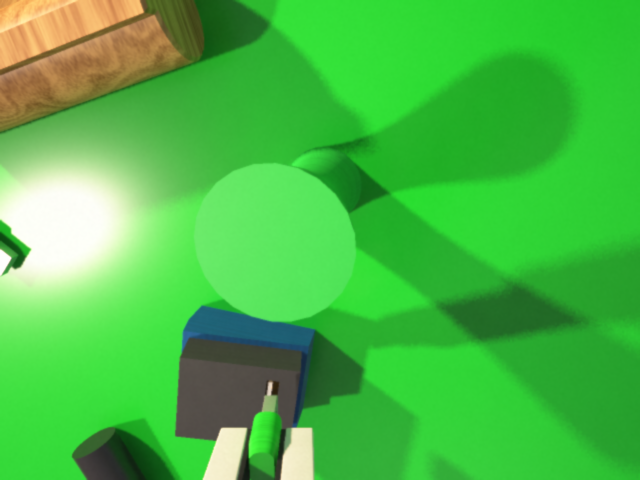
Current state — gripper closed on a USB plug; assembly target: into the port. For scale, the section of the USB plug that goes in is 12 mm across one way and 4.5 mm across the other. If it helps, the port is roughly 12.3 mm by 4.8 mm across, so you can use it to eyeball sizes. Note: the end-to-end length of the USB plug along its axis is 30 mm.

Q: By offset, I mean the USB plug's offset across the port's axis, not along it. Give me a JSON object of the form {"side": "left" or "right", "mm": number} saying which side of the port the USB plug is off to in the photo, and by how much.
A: {"side": "right", "mm": 1}
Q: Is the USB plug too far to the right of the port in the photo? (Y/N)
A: Y
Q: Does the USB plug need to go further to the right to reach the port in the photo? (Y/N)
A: N
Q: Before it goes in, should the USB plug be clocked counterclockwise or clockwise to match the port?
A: clockwise
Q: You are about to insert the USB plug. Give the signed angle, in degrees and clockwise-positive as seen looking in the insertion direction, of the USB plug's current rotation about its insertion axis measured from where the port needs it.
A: -8°
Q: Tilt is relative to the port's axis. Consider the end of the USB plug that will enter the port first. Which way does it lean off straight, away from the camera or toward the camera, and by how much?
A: Away from the camera, 2°
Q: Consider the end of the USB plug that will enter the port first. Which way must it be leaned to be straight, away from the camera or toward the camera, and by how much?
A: Toward the camera, 2°
